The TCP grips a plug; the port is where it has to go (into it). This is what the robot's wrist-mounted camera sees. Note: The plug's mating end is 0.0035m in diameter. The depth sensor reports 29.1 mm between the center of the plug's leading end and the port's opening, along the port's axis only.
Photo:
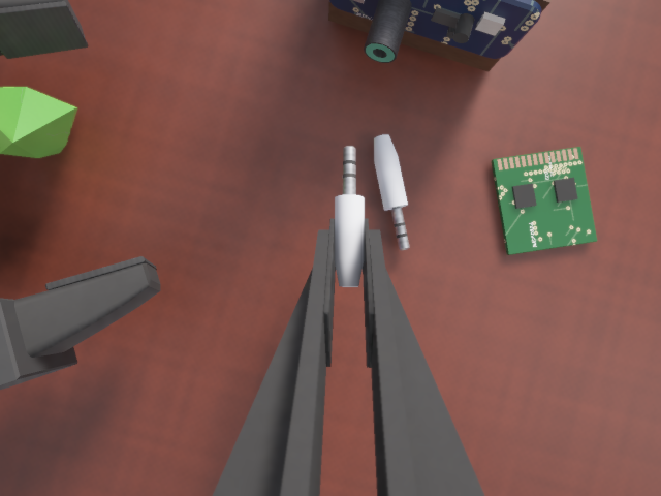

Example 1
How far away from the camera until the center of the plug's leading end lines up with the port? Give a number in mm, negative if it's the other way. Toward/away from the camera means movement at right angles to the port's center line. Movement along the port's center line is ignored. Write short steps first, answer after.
Tip at x=349, y=147, port at x=379, y=53
Gap along the axis ≈ 29.1 mm
Pushed straight in, it lands at x=380, y=46
Its miss has a component of 7.0 px toward the camera
Scale that way ≈ 2.02 px/mm
Offset = 7.0 / 2.02 = 3.5 mm
Answer: 3.5
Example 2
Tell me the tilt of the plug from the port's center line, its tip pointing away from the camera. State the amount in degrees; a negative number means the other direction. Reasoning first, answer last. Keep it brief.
If it were straight, the plug would be seen about 73° from end-on
It's seen about 69° from end-on
Its rear end leans 73 - 69 = 4° toward the camera, so its tip points away from the camera
Answer: 4
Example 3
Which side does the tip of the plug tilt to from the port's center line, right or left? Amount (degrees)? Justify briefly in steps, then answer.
Tip at x=349, y=147
30 mm back along its center line: x=349, y=258
If it were straight, that would be at x=315, y=254
The difference has a component of 32.6 px right
At about 3.82 px/mm, that's 32.6 / 3.82 = 8.5 mm
Its rear end leans asin(8.5 / 30) = 16° that way, so its tip points left
Answer: Left, 16 degrees
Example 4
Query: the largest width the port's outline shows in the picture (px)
15 px
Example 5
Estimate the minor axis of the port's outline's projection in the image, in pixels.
8 px
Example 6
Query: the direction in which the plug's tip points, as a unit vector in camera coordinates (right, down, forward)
[0.01, -0.99, 0.12]
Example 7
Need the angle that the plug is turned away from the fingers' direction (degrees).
46 degrees
